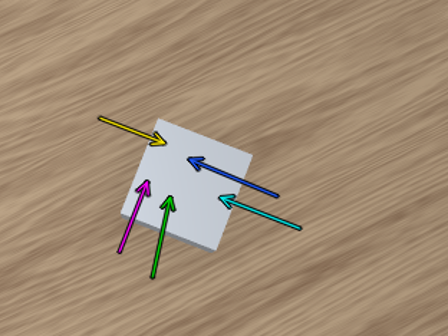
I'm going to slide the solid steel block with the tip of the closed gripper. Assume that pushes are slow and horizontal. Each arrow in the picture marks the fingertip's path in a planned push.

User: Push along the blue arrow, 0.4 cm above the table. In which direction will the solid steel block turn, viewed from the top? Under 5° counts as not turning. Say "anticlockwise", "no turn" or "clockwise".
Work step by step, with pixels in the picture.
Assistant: The push goes from (277, 196) to (190, 159).
In the picture, it goes mostly left.
The center of mass is at (185, 187).
The push's line passes above the center of mass.
Pushing left, above the center of mass, turns it counterclockwise.
Answer: anticlockwise
